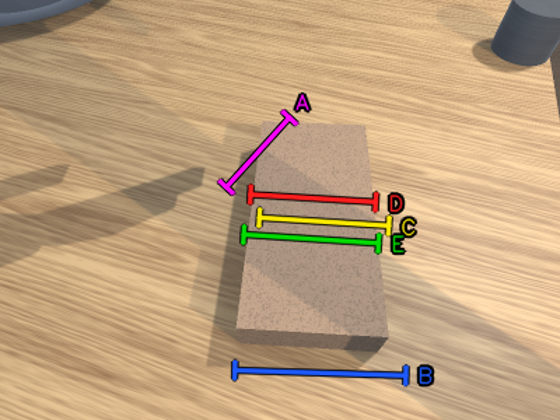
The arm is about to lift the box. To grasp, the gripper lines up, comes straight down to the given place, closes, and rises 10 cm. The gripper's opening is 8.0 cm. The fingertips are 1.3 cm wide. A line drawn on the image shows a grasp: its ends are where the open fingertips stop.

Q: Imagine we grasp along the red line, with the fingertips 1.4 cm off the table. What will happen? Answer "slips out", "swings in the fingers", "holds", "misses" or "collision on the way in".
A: holds
